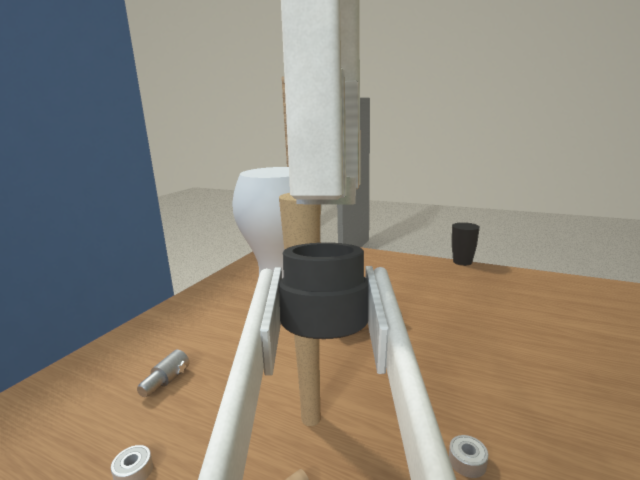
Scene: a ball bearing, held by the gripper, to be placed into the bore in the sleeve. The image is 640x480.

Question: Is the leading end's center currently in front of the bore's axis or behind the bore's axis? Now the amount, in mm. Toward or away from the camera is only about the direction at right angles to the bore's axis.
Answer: Behind, 4 mm
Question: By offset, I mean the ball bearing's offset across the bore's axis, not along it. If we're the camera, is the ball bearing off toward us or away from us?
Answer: away from us
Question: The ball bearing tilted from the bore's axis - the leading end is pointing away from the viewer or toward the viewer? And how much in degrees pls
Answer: Toward, 4 degrees
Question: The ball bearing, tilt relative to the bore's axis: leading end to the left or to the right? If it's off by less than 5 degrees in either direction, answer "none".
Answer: none
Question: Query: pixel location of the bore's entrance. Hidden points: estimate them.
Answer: (323, 250)
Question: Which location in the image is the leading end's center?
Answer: (325, 203)
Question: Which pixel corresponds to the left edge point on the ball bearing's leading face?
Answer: (296, 203)
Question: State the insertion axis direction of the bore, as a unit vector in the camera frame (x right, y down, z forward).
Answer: [0.01, 0.98, 0.17]
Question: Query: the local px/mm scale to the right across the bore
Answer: 3.1
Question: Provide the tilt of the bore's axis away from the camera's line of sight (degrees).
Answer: 78 degrees
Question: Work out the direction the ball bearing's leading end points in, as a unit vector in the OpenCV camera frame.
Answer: [0.00, 0.99, 0.11]
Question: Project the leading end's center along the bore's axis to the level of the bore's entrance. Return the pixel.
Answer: (326, 247)
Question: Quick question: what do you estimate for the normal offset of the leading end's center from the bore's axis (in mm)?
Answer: 4 mm
